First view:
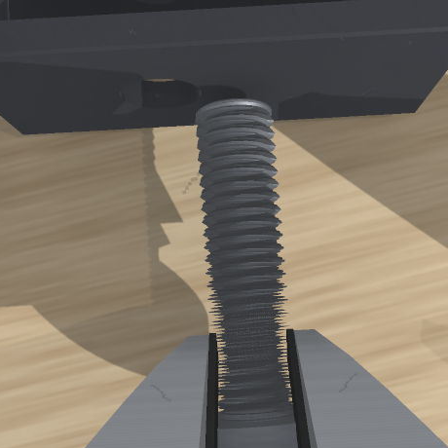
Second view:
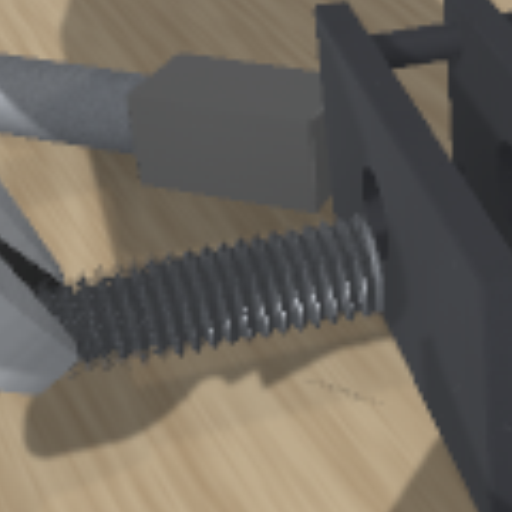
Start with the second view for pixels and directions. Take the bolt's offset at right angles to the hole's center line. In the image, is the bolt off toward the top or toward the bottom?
Bottom

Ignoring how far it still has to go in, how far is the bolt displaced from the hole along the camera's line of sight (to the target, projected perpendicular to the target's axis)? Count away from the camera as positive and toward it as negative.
-9.3 mm

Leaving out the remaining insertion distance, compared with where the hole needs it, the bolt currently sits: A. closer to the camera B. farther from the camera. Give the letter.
A

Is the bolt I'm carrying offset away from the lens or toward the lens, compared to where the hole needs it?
It's offset toward the lens.

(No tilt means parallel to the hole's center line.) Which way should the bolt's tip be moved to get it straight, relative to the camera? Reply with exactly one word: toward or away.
toward

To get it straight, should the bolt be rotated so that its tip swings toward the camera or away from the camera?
Toward the camera
